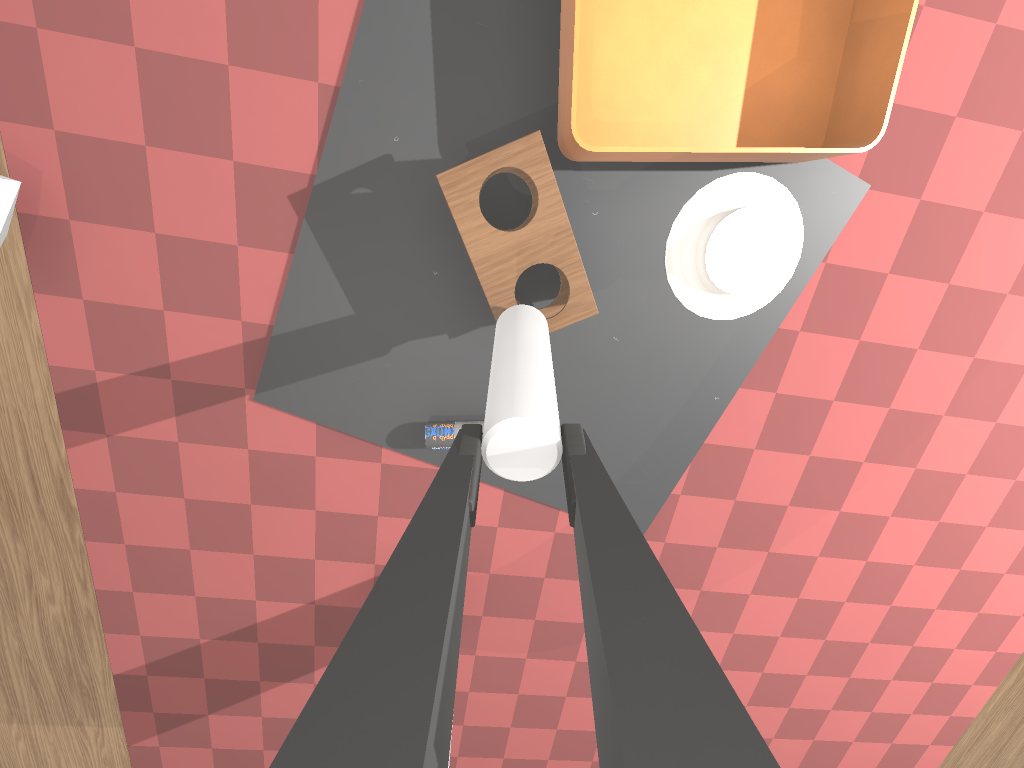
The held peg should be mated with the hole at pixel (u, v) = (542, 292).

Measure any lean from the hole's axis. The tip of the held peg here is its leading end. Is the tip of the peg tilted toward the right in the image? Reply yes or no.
yes

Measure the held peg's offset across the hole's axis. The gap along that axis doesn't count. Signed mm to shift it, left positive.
-12 mm

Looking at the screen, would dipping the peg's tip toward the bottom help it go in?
Yes

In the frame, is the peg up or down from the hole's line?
It's down from the line in the frame.

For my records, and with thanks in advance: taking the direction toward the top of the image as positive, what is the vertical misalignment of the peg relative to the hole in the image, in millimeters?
-20 mm
